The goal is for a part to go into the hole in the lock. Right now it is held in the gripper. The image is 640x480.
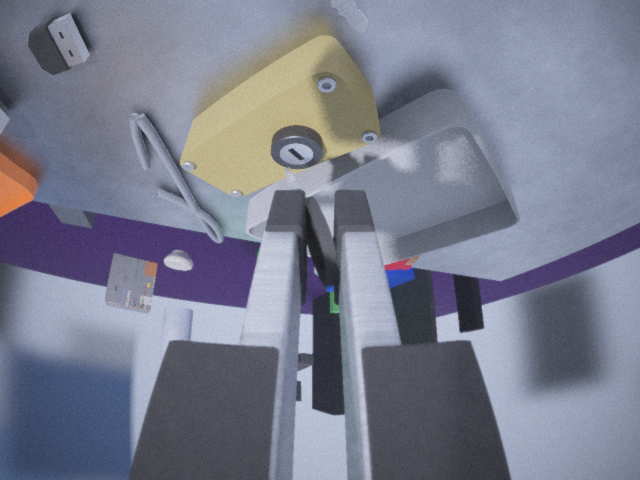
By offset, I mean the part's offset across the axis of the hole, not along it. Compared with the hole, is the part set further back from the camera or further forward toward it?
Further forward
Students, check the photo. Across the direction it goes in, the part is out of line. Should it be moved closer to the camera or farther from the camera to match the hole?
Farther
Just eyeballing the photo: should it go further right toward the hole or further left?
It should go further right.
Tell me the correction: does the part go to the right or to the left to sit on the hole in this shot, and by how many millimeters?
To the right, 3.2 millimeters
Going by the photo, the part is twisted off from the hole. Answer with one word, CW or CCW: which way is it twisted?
CW
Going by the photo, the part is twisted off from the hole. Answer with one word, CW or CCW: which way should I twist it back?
CCW
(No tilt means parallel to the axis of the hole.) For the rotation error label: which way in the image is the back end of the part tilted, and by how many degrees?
Right, 16°
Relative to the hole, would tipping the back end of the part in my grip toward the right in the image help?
No
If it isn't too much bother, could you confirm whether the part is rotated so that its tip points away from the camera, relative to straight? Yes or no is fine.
Yes
